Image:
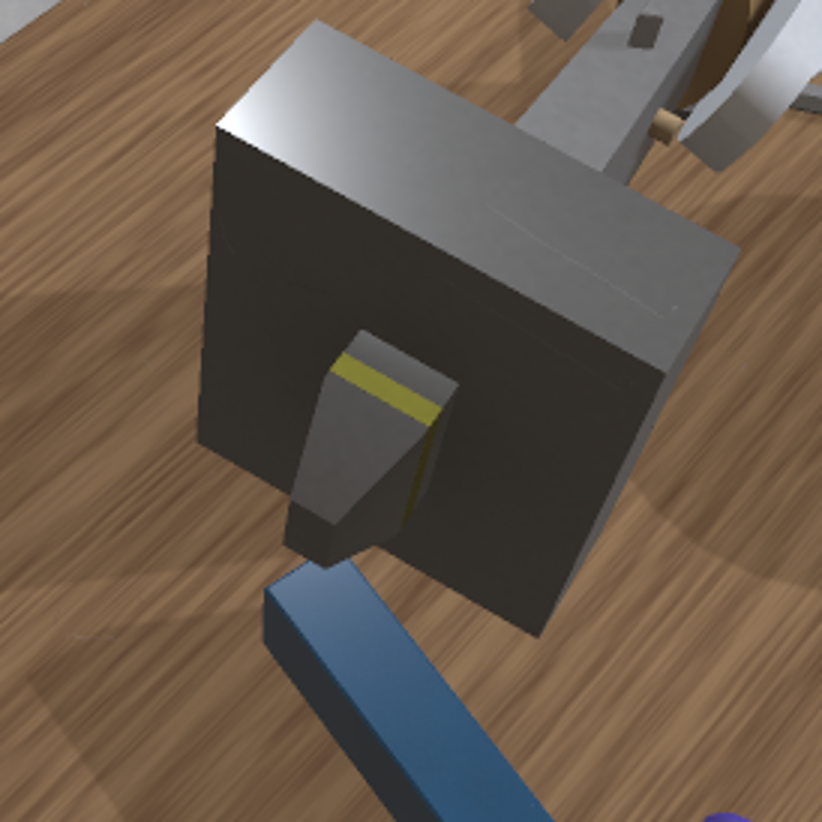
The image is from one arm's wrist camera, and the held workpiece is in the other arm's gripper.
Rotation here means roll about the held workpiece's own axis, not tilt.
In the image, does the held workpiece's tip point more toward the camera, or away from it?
toward

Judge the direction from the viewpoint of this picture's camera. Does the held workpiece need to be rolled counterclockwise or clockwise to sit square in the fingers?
clockwise
